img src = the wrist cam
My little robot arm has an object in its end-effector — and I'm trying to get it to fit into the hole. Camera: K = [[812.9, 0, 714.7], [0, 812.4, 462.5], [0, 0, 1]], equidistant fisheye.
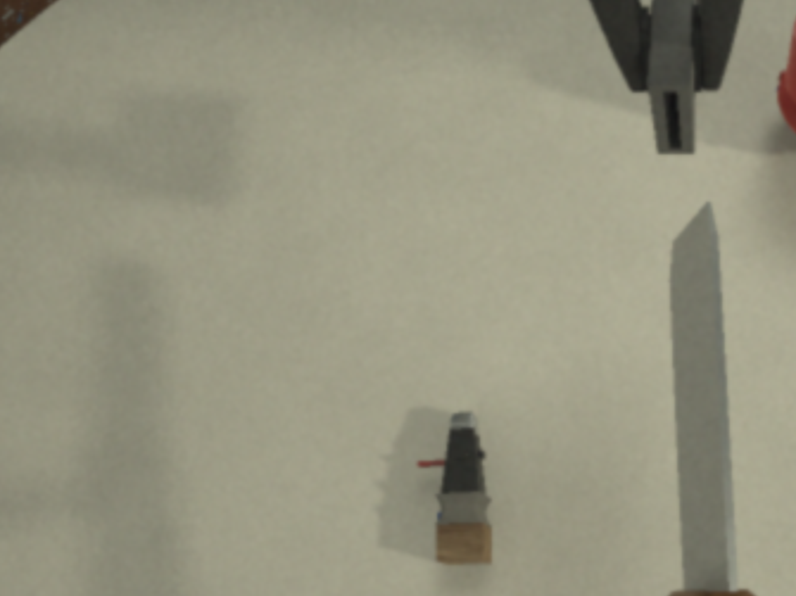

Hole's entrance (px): (673, 122)
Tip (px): (690, 223)
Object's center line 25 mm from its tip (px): (696, 342)
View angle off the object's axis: 66°
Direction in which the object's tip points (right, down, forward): [-0.05, -0.99, 0.12]
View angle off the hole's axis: 59°
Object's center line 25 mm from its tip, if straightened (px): (689, 342)
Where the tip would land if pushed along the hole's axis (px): (692, 99)
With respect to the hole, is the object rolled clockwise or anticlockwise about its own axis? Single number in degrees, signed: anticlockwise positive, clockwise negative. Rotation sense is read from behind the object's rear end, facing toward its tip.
-21
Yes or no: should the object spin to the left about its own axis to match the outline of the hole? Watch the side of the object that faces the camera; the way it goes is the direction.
Yes
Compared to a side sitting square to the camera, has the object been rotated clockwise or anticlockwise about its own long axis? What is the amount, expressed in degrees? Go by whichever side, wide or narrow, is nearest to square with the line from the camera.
21° clockwise
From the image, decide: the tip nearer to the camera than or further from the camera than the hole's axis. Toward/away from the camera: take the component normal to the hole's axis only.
Nearer
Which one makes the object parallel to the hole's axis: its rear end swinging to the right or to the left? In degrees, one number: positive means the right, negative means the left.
-3
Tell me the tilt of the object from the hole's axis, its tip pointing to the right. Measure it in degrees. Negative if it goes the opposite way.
-3
